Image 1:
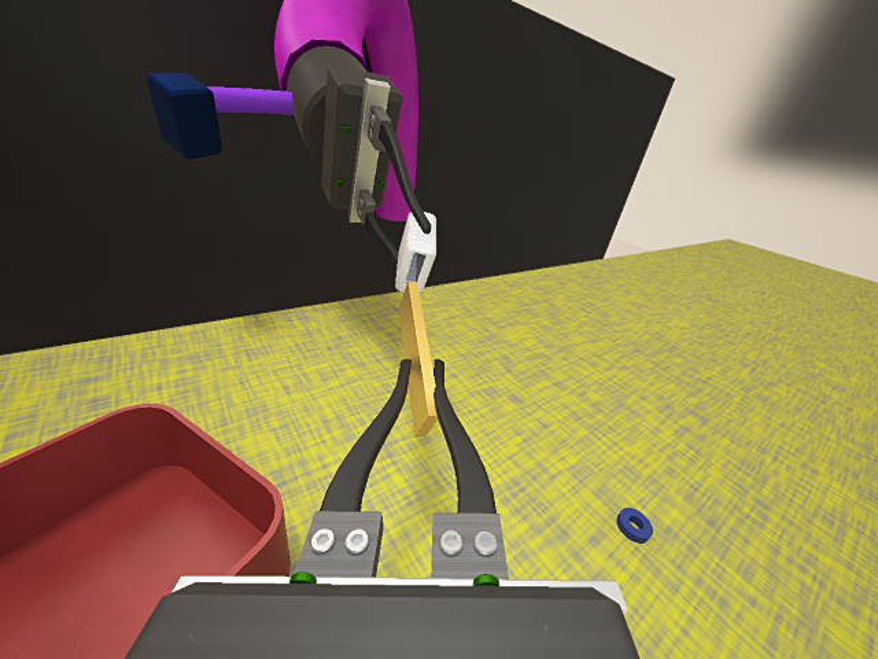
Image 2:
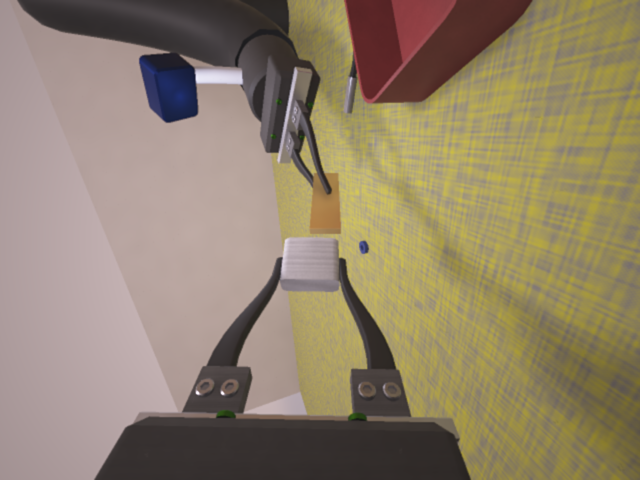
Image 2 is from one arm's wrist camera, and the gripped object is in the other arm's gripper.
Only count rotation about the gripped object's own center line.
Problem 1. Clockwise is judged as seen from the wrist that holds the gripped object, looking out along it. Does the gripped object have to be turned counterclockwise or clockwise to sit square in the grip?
counterclockwise
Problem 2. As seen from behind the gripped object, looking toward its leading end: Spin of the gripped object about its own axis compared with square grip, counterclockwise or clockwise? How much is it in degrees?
clockwise, 18 deg
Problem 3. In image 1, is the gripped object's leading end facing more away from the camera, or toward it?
away
